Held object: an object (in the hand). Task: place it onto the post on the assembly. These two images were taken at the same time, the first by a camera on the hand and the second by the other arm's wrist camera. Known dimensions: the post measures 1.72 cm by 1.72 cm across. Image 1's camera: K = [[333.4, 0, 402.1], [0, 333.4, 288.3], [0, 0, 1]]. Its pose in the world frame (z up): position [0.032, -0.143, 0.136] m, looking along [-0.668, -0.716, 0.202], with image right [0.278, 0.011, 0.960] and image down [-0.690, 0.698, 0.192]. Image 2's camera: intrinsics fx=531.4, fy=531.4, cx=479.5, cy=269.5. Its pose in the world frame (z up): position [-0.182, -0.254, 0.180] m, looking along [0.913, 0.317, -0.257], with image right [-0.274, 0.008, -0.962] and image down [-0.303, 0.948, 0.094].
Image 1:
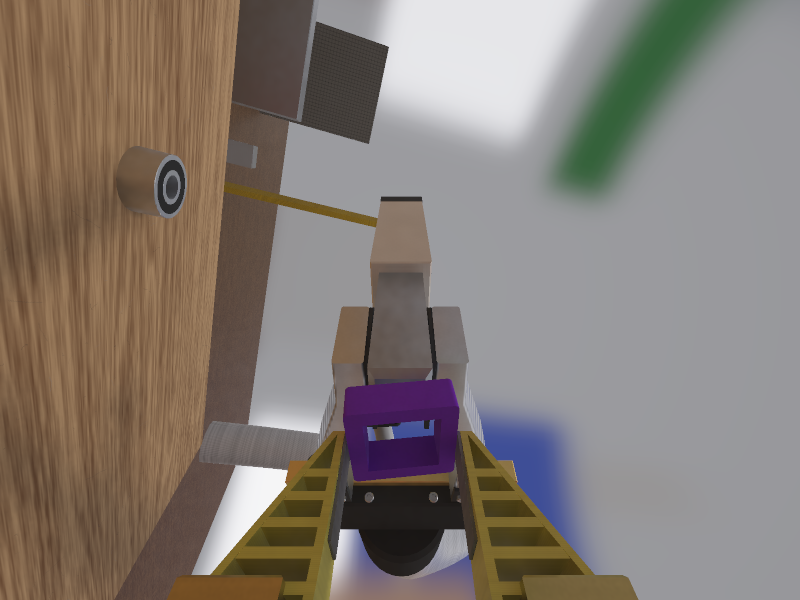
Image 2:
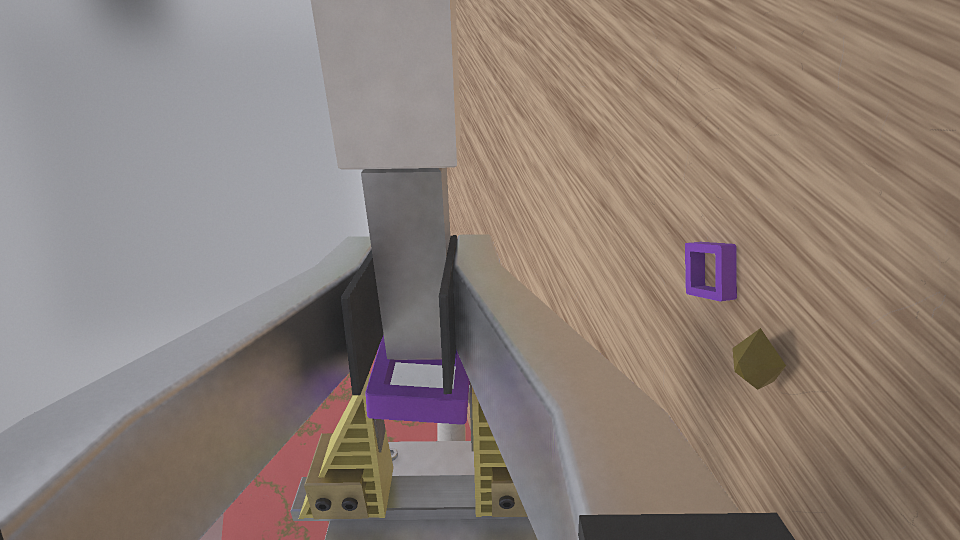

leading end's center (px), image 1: [400, 416]
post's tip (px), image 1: [400, 396]
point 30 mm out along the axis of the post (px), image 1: [399, 519]
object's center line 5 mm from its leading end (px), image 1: [401, 433]
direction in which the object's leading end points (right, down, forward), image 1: [-0.08, -0.52, 0.85]
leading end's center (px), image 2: [422, 363]
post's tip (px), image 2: [423, 343]
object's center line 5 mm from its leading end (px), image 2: [422, 376]
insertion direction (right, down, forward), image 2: [-0.02, -0.86, -0.51]
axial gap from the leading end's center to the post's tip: 4 mm
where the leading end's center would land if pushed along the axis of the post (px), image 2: [421, 352]
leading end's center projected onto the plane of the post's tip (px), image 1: [400, 405]
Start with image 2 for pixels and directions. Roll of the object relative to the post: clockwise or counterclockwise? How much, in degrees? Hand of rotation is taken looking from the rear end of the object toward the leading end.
counterclockwise, 2°
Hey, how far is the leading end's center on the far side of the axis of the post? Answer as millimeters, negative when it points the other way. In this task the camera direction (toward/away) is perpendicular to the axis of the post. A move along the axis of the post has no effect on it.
-4
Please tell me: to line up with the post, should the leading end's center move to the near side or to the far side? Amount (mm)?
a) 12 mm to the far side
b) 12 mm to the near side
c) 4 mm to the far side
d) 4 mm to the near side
c
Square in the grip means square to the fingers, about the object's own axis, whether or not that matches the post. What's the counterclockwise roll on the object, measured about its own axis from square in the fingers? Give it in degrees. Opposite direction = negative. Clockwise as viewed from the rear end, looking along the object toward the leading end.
+2
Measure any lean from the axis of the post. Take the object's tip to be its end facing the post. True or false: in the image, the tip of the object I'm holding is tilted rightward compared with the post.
True
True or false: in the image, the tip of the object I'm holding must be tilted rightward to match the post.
False
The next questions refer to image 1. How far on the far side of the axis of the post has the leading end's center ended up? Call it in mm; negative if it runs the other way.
+4
